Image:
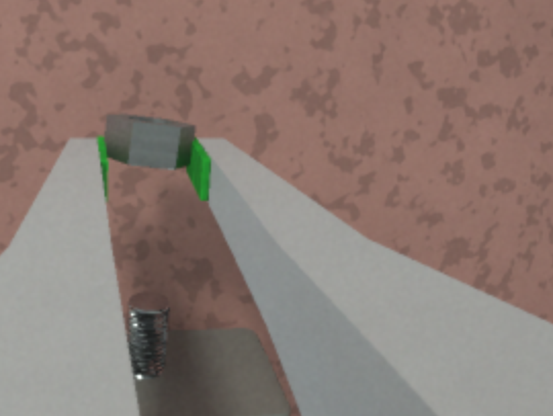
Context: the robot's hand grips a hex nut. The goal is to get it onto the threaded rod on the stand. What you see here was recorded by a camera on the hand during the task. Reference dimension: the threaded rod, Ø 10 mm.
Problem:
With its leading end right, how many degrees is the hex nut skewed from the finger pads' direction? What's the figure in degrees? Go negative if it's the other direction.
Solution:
-7
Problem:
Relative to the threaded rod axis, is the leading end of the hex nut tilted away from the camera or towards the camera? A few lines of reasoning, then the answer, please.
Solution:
If it were straight, the hex nut would be seen about 73° from end-on
It's seen about 82° from end-on
Its tail end leans 82 - 73 = 9° away from the camera, so its leading end points towards the camera
Answer: towards
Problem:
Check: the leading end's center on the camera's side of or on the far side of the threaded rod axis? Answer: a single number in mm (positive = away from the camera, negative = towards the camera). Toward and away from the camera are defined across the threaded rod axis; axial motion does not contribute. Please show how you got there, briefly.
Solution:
Leading end at (146, 161), threaded rod at (149, 301)
Gap along the axis ≈ 35.6 mm
Pushed straight on, it lands at (138, 311)
Its miss has a component of 11.4 px towards the camera
Scale that way ≈ 2.18 px/mm
Offset = 11.4 / 2.18 = 5.2 mm
Answer: -5.2
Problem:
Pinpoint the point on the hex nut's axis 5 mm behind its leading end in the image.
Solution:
(149, 137)
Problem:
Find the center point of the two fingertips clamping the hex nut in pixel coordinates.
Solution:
(145, 155)
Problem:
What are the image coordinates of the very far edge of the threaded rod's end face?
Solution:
(149, 291)
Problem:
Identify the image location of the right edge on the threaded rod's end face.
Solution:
(170, 302)
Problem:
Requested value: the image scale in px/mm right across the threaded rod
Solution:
4.3
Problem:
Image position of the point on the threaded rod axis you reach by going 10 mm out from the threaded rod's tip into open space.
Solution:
(152, 262)
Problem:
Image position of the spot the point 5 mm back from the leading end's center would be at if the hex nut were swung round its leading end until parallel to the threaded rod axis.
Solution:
(147, 137)
